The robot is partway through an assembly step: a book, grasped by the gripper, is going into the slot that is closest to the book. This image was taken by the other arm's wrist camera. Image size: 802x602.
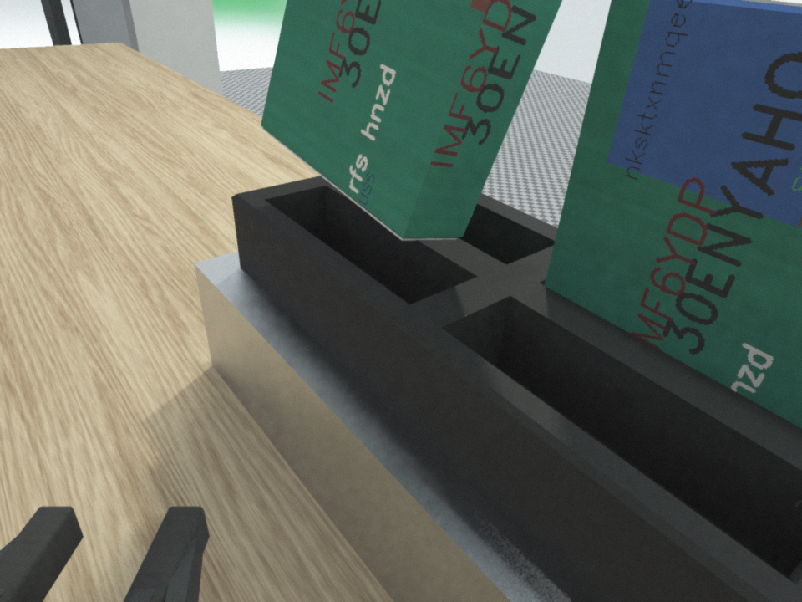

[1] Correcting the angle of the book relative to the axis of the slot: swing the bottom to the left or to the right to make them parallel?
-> right

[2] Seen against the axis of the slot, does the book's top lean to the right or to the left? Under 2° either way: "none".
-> right

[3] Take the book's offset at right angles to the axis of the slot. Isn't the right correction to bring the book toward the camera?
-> Yes

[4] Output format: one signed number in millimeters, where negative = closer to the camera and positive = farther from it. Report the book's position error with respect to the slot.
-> 4

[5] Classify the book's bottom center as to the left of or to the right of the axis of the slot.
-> left

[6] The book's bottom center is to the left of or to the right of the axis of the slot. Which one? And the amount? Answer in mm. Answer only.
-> 3 mm left

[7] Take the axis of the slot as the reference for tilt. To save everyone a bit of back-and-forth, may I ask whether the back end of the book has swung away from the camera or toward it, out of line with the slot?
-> Away

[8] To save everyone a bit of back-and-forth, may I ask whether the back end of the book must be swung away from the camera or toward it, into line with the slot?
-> Toward
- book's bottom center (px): x=351, y=180
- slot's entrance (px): x=359, y=233
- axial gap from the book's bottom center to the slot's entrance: 17 mm
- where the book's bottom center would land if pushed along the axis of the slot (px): x=351, y=228
